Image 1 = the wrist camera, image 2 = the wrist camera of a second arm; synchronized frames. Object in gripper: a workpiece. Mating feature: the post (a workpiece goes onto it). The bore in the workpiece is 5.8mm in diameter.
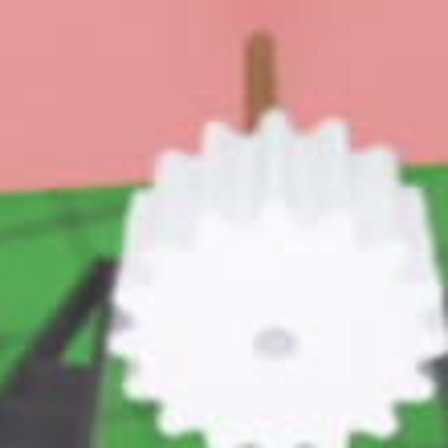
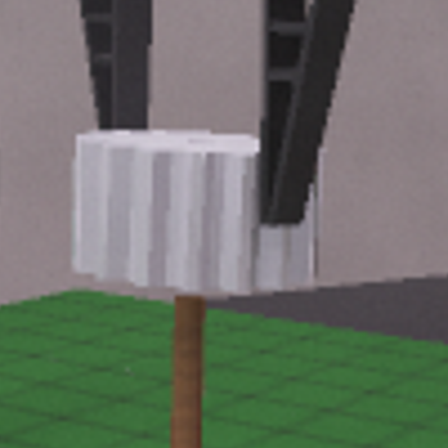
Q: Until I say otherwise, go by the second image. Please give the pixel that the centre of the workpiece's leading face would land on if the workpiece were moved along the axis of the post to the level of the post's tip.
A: [192, 294]
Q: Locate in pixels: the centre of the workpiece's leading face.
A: [193, 269]
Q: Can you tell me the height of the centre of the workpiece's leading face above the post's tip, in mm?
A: 4.4
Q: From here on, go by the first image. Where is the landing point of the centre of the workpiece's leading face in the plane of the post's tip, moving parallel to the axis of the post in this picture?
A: [274, 227]
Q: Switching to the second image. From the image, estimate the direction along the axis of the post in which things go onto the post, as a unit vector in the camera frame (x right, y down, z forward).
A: [-0.03, 0.99, 0.14]
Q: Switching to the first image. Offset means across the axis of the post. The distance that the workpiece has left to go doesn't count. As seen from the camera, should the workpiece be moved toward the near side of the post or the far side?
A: near
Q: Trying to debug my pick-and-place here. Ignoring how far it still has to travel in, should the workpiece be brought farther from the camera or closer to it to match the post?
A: Closer
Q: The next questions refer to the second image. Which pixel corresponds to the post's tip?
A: [189, 297]
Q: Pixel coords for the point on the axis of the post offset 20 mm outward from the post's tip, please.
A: [193, 182]
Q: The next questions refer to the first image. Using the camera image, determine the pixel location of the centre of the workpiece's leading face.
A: [275, 244]
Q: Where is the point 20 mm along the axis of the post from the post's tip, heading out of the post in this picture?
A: [262, 295]
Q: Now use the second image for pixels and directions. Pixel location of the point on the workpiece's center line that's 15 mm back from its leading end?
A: [198, 183]
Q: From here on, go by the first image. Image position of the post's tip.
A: [261, 213]
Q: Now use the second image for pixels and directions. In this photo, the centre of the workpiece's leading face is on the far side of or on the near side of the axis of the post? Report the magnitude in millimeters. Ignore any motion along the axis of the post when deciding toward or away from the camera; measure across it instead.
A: 3.0 mm to the far side
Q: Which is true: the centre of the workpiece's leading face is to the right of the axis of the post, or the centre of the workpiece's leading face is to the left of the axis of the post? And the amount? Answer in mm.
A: 0.5 mm right
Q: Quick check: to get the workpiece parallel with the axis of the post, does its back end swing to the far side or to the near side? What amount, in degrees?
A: 0°
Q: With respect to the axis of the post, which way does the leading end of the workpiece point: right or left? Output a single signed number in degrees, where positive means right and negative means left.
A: -1
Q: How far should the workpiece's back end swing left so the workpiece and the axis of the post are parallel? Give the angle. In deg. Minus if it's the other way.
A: 1
